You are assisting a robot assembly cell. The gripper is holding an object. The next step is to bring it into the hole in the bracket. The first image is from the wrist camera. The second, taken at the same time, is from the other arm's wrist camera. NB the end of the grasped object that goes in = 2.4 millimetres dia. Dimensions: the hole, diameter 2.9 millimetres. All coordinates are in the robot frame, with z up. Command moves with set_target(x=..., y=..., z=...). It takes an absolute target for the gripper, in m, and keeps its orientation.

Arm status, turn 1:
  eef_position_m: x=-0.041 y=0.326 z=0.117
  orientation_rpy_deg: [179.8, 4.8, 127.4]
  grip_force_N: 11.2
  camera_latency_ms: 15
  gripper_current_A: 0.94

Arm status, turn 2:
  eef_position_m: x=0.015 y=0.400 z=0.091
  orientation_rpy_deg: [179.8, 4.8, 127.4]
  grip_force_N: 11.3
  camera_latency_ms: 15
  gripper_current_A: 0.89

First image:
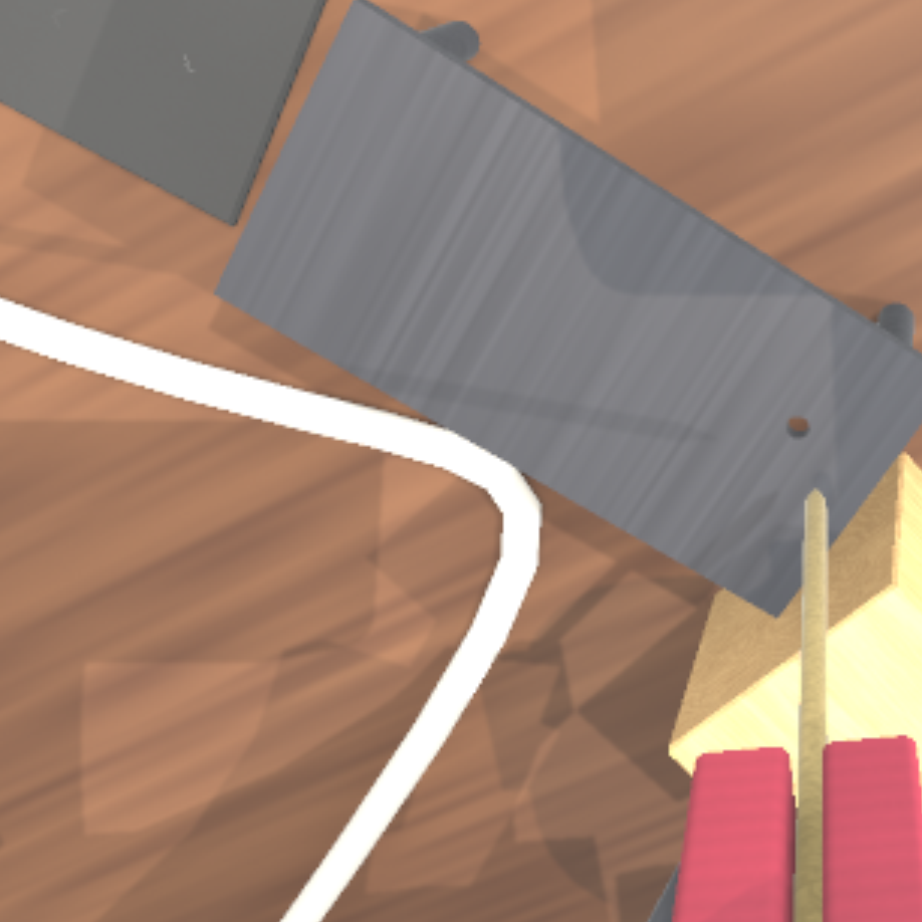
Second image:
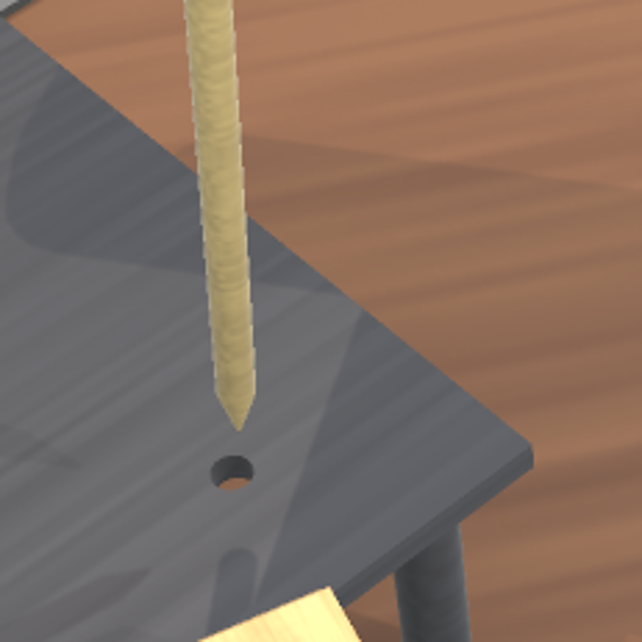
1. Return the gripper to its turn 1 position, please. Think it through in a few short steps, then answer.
Now at x=0.015 y=0.400 z=0.091
Move by x=-0.056 y=-0.074 z=0.026
x: 0.015 - 0.056 = -0.041
y: 0.400 - 0.074 = 0.326
z: 0.091 + 0.026 = 0.117
So: set_target(x=-0.041, y=0.326, z=0.117)
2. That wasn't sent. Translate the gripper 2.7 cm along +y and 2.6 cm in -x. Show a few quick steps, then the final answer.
Now at x=0.015 y=0.400 z=0.091
Move by x=-0.026 y=0.027 z=0.000
x: 0.015 - 0.026 = -0.011
y: 0.400 + 0.027 = 0.427
z: 0.091 + 0.000 = 0.091
So: set_target(x=-0.011, y=0.427, z=0.091)
